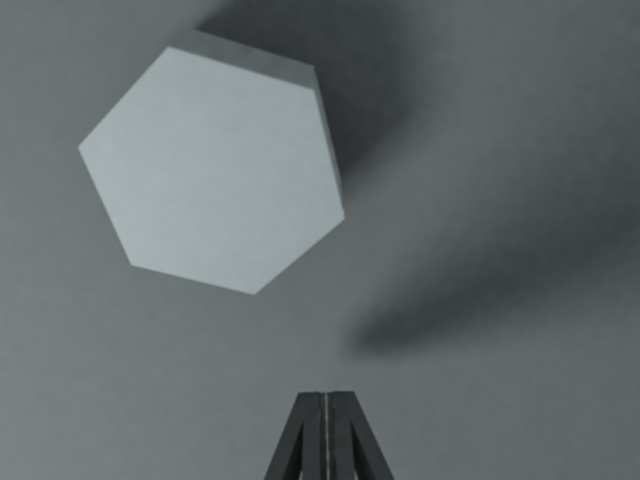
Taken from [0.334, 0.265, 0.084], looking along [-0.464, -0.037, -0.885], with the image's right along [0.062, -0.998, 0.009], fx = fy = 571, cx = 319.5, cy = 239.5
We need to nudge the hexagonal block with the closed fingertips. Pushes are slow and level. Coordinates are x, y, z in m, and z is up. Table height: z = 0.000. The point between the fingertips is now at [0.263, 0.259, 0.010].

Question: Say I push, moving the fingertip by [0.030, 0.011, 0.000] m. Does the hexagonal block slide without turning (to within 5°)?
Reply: Yes.

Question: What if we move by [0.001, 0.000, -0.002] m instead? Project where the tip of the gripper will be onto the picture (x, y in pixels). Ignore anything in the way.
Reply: [326, 390]

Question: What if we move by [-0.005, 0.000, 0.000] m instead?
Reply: [324, 425]

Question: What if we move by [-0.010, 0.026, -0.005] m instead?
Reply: [184, 418]
